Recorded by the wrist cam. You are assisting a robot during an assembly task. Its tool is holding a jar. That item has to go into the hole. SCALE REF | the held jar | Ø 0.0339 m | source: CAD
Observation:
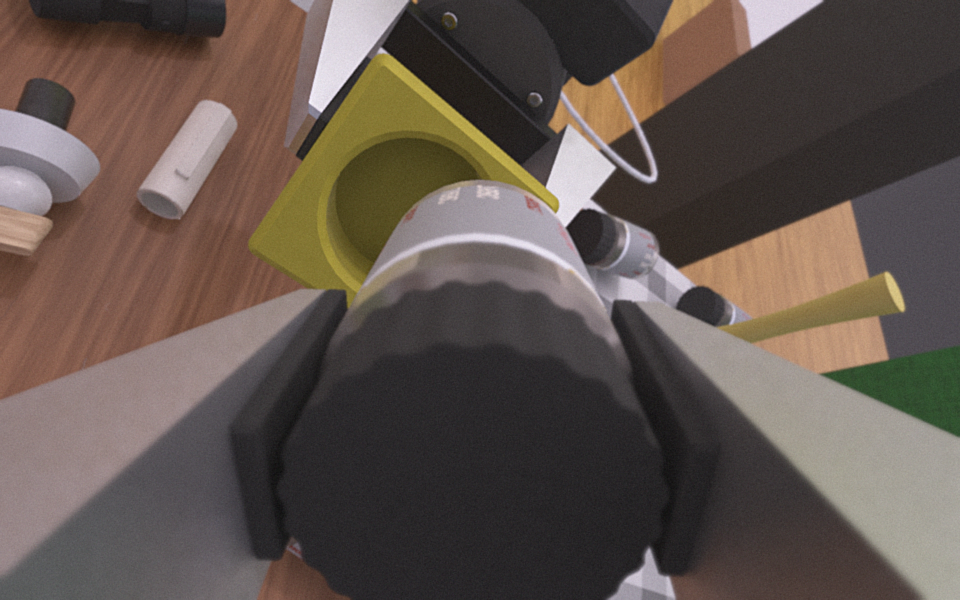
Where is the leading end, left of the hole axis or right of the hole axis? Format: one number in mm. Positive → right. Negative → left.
11.2

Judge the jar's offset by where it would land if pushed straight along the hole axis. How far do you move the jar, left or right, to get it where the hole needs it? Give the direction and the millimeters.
11.2 mm left

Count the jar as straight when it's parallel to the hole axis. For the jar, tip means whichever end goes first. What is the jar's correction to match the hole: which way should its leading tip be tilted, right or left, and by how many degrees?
Left, 8.5 degrees

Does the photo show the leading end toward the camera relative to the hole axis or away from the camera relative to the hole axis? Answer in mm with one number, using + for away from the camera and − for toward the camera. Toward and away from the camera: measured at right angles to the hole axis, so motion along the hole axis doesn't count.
3.3

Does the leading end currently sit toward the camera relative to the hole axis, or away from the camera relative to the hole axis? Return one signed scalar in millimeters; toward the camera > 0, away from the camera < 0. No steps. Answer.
-3.3
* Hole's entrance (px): [411, 226]
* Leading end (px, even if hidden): [480, 272]
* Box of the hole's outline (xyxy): [325, 138, 494, 303]
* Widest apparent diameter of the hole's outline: 170 px
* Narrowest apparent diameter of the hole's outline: 163 px
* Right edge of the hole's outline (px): [493, 207]
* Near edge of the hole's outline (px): [389, 140]
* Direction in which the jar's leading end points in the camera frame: [0.02, -0.41, 0.91]
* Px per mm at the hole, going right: 4.4
